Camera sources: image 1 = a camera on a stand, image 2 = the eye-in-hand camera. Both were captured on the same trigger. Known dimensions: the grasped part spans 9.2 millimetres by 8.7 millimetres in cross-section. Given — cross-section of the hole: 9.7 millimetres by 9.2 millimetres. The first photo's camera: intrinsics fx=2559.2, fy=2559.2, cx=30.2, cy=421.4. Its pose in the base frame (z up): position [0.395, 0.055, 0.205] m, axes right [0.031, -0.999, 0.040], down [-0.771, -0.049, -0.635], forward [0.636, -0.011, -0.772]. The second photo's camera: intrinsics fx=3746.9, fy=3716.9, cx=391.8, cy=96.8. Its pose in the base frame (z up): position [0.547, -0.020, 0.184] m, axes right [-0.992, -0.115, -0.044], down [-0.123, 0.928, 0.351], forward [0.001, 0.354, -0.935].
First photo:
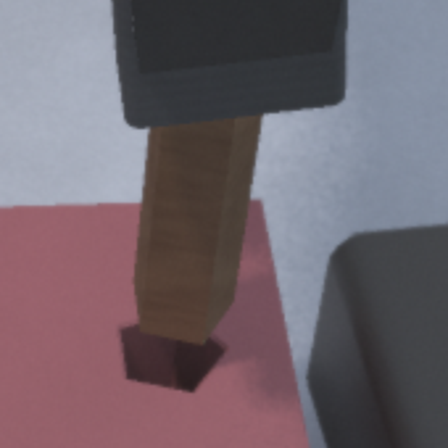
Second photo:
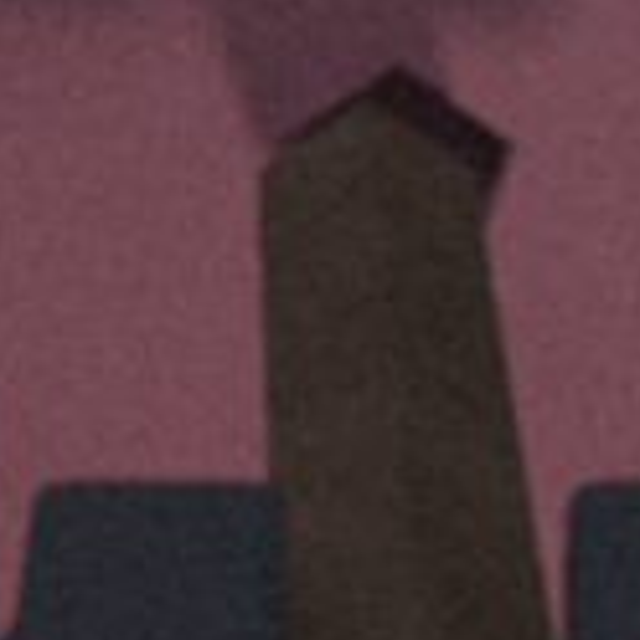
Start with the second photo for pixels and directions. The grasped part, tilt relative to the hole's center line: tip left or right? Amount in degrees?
left, 5°
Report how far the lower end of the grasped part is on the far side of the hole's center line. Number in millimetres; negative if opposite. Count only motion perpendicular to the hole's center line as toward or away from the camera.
-0.6
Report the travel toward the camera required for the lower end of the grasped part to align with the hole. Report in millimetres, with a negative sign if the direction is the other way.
-0.6
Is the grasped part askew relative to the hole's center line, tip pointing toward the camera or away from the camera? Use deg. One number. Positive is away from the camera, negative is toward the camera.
0
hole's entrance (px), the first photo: [169, 349]
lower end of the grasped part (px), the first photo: [180, 304]
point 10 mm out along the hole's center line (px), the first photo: [178, 274]
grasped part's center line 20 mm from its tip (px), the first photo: [198, 158]
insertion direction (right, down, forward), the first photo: [-0.04, 0.63, 0.77]
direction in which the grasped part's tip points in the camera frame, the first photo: [-0.03, 0.56, 0.83]
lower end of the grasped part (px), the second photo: [365, 203]
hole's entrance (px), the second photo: [398, 178]
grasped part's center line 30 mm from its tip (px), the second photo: [399, 541]
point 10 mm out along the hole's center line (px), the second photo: [388, 268]
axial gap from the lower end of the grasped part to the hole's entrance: 4.8 mm
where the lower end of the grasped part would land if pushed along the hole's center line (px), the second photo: [371, 162]
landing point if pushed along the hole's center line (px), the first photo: [175, 339]
